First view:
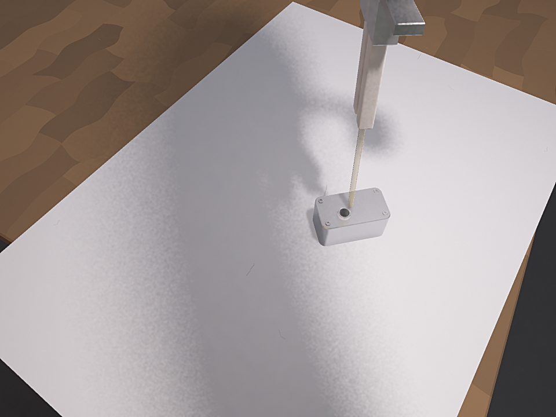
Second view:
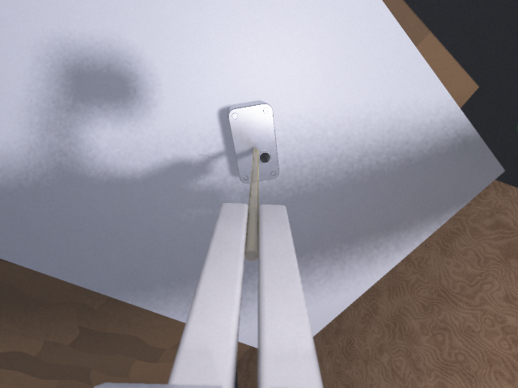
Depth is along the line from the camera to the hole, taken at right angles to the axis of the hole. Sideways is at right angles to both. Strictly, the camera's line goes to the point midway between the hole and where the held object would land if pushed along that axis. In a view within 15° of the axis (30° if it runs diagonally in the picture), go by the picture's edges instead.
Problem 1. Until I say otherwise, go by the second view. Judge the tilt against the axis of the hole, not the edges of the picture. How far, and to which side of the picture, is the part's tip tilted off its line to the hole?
7° to the right

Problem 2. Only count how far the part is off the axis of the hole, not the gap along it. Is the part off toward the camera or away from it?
toward

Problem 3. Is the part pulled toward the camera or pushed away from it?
pulled

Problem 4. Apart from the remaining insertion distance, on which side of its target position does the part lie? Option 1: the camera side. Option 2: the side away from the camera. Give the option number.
1

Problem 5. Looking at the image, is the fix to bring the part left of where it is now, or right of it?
The fix is to bring it right.

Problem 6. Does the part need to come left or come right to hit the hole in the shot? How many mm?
Right, 4.0 mm
